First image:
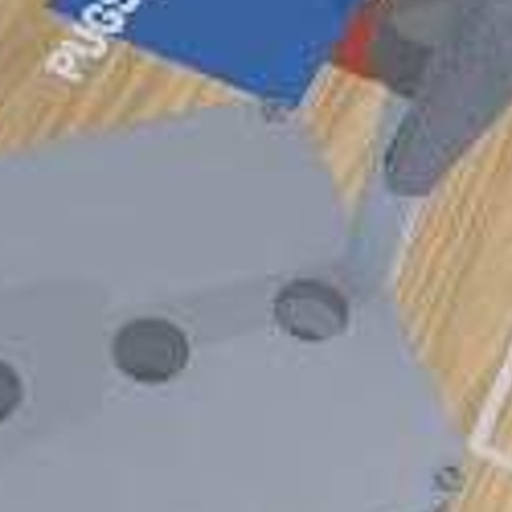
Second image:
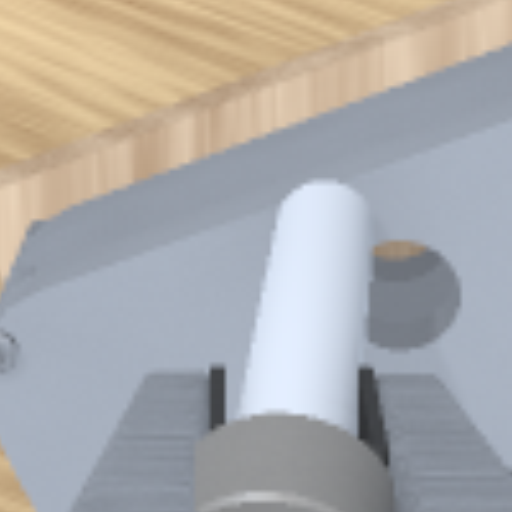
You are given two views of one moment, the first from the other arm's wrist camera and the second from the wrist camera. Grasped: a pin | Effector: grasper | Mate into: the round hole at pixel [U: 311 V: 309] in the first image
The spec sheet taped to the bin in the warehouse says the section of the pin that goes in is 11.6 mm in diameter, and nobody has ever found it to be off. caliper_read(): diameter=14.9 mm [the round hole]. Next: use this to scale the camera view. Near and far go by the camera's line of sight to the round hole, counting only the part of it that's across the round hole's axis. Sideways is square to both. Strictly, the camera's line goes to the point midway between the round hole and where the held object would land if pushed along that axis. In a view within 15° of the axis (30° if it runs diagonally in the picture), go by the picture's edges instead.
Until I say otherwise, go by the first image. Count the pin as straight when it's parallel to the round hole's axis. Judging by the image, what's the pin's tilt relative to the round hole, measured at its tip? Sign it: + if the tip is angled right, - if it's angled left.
2.2°
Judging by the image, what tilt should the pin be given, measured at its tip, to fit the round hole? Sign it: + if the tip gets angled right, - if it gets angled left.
-2.2°
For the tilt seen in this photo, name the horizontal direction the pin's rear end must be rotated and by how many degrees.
Right, 2.2°
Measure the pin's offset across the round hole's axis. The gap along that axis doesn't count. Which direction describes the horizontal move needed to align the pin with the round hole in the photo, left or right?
Left
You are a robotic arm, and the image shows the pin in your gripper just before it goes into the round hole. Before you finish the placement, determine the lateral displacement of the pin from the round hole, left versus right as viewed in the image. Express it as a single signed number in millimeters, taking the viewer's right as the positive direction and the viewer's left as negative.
+8.2 mm
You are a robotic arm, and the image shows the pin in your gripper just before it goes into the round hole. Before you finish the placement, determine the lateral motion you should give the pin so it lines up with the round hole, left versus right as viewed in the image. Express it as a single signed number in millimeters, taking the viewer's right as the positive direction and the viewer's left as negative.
-8.2 mm
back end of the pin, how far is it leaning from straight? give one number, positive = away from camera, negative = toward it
+2.4°
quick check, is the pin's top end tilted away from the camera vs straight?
yes
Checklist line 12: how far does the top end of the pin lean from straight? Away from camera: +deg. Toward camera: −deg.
2.4°
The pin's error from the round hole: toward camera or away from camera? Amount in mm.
Away from camera, 11.7 mm.
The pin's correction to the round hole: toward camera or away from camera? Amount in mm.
Toward camera, 11.7 mm.
